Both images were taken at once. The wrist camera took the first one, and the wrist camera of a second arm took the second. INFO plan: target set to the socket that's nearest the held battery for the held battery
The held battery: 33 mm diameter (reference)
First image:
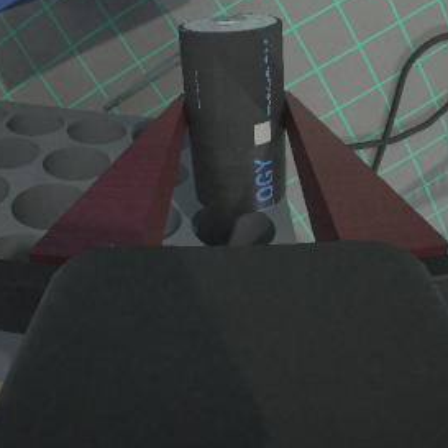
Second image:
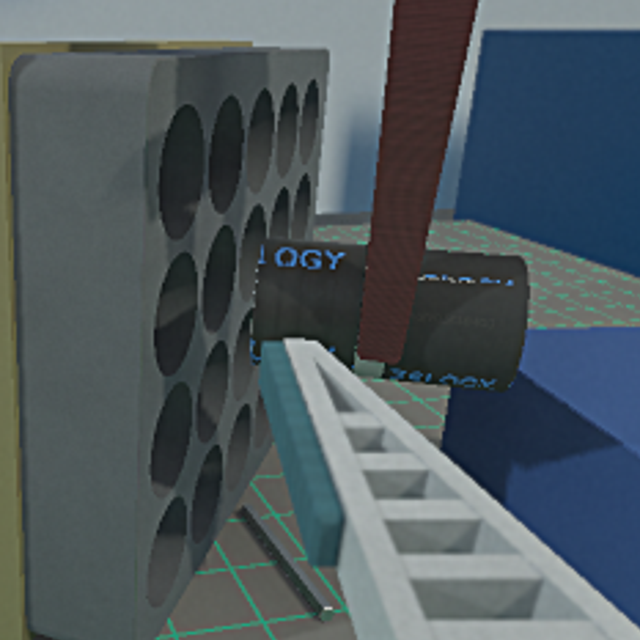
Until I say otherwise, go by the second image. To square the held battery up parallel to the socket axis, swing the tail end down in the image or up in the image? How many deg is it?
down, 2.7°

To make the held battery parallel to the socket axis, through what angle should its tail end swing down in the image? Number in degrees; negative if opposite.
+2.7

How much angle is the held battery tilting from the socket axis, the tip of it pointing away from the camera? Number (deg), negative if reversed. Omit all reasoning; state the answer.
-9.3

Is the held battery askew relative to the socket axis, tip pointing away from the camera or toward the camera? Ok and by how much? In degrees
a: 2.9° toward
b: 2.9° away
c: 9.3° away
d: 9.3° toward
d

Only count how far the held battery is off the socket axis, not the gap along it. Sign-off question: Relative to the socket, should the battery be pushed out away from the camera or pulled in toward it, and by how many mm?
Out away from the camera, 3 mm

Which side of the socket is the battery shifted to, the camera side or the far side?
The camera side, 3 mm.

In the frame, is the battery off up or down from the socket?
up

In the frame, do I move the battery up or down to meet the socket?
down

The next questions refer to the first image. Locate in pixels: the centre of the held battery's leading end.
(241, 189)

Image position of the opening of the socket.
(233, 226)

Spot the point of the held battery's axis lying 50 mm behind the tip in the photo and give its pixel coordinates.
(232, 55)

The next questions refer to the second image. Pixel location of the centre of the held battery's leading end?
(257, 301)

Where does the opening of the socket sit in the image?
(177, 314)

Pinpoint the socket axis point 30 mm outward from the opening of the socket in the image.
(287, 330)

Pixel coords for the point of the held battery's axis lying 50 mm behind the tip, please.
(463, 320)

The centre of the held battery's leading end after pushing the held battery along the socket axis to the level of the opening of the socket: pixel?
(177, 290)

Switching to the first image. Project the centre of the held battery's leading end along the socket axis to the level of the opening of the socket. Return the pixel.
(235, 236)

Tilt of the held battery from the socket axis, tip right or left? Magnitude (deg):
right, 9.6°

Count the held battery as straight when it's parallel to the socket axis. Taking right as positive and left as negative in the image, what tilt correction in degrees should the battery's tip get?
-9.6°

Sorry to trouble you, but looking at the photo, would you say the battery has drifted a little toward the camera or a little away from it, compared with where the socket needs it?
toward

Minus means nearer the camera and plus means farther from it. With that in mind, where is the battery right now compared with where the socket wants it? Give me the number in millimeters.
-7 mm
